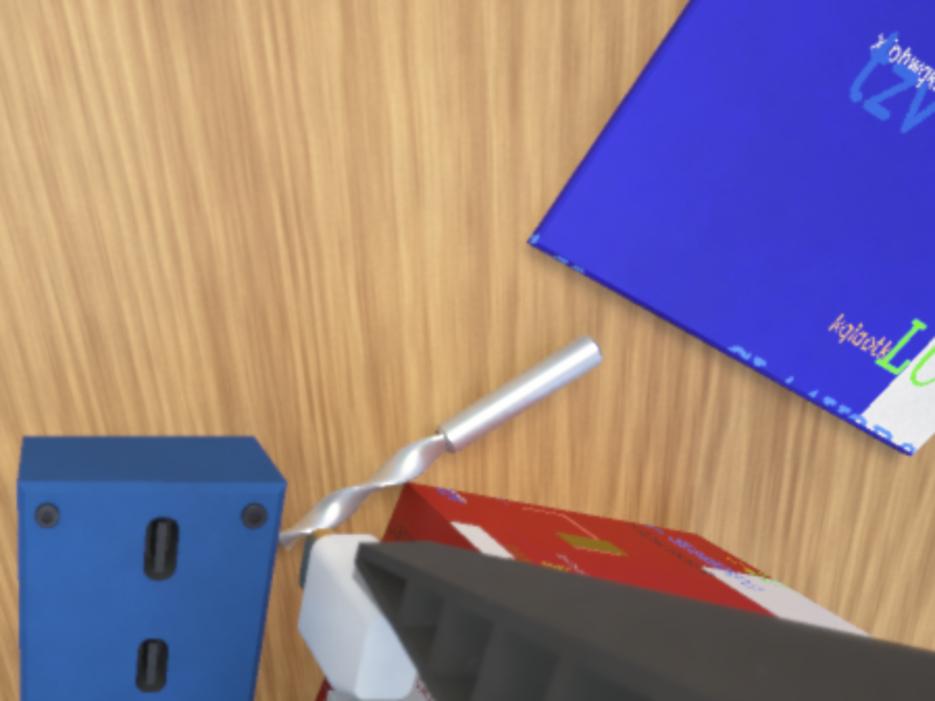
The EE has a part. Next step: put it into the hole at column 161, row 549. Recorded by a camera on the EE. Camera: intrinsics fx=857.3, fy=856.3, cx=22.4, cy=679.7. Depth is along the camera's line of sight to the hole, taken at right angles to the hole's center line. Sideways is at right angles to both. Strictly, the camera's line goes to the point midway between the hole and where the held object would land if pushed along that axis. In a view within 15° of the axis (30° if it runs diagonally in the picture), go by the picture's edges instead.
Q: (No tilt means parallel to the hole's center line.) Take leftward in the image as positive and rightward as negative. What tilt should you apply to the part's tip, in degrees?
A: -2°

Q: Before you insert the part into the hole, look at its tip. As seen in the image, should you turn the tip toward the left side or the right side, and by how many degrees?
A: The right side, 2 degrees

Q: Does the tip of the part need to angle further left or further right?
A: Further right

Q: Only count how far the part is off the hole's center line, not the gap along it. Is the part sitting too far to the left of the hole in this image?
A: No

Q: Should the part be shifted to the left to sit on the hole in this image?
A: Yes

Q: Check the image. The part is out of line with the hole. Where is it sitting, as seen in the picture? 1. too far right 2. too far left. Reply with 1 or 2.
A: 1
